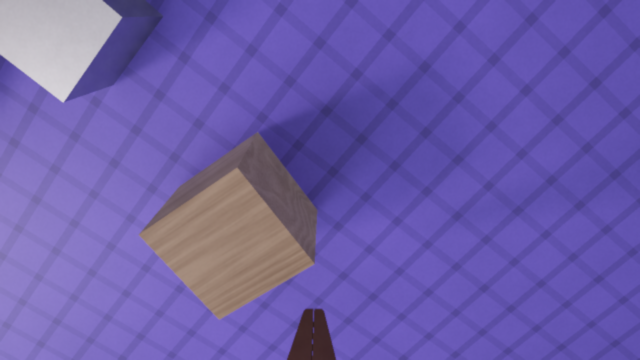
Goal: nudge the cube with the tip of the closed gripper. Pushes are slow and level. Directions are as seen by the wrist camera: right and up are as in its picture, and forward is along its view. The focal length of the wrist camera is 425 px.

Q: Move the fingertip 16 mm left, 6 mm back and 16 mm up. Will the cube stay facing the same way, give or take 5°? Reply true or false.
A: true
